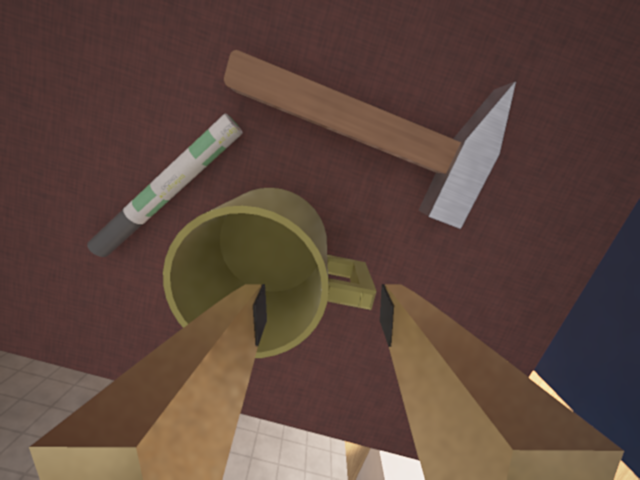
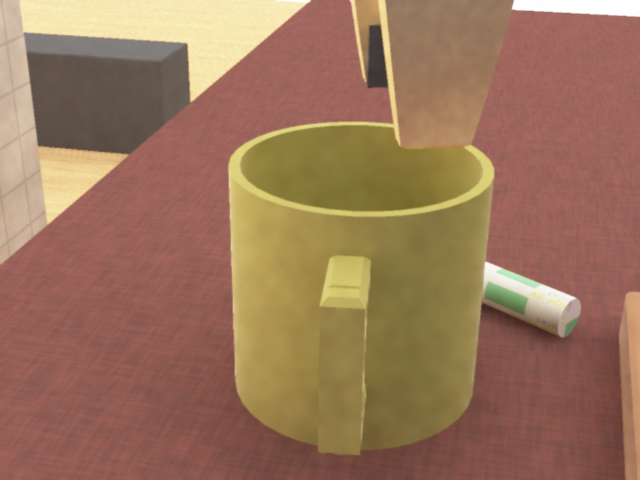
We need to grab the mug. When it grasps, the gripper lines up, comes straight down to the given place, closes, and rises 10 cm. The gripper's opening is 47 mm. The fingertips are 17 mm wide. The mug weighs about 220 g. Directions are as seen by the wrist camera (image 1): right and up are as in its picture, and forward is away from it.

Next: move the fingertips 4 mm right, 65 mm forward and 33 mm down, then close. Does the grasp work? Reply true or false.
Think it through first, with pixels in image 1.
Open fingertips: [291, 333] and [365, 333]
Their height above the table: 57 mm
Way in: a finger hits the mug at [285, 345].
Answer: false
